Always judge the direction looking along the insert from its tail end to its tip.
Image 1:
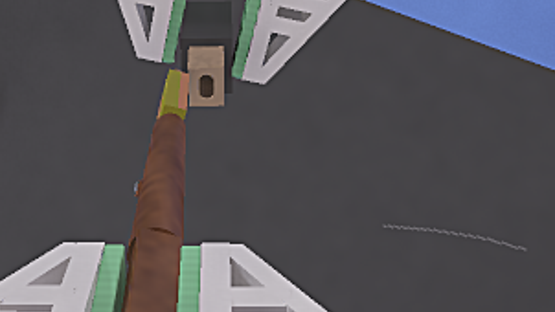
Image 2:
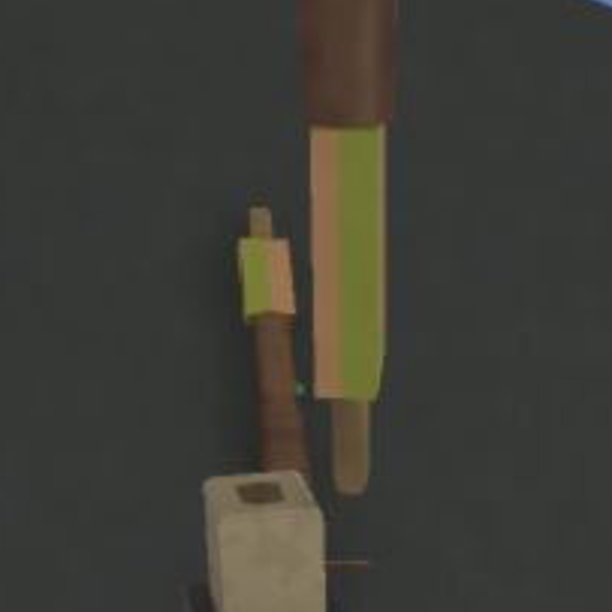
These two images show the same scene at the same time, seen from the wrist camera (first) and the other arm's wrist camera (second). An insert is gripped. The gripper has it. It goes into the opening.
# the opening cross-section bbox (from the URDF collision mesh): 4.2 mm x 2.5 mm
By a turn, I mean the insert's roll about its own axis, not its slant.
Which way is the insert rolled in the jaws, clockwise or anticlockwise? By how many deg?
clockwise, 15°
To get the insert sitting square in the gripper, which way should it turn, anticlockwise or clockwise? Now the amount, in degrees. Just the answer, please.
anticlockwise, 15°
